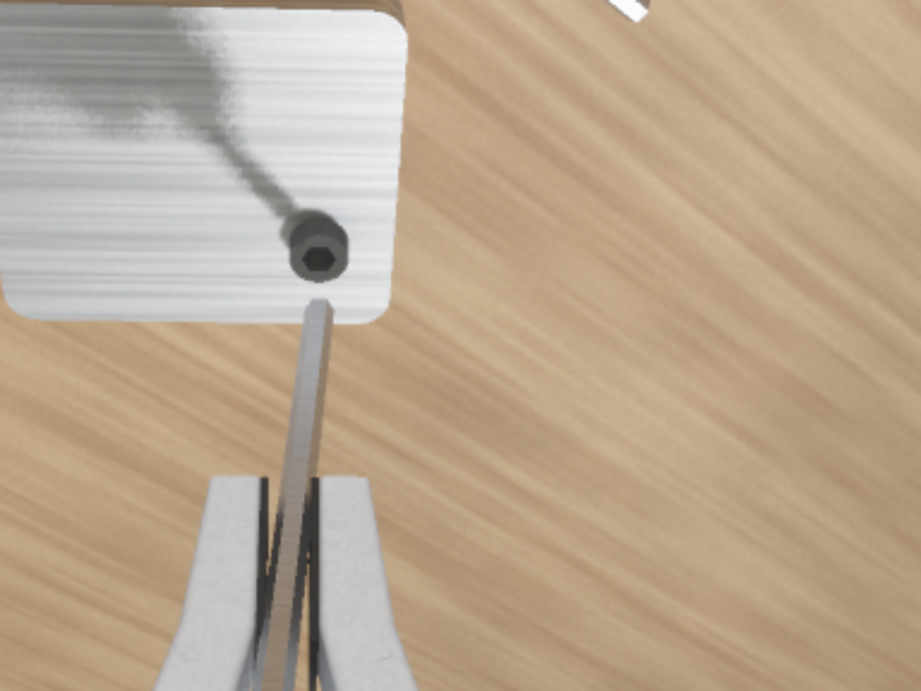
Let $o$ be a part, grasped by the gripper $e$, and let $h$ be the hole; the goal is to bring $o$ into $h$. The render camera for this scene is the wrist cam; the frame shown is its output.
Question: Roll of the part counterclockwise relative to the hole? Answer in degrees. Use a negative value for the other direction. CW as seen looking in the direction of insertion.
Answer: 0
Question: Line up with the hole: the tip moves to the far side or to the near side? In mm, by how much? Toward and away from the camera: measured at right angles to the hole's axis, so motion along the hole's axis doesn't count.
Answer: near side, 0.3 mm
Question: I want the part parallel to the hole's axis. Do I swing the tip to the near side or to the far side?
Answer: near side
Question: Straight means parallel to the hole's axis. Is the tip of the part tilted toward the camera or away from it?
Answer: away
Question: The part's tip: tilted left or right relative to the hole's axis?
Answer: right
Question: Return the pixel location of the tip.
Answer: (319, 308)
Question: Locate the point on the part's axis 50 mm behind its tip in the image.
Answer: (281, 623)
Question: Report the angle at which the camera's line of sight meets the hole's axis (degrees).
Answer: 39°
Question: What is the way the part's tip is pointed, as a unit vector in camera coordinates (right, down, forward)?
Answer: [0.05, -0.50, 0.87]
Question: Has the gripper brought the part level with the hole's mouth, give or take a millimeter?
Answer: no
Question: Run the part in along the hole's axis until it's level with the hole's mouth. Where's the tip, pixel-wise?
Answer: (319, 261)
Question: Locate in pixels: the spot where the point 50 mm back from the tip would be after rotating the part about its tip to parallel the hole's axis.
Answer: (322, 654)
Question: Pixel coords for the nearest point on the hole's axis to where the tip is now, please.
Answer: (319, 306)
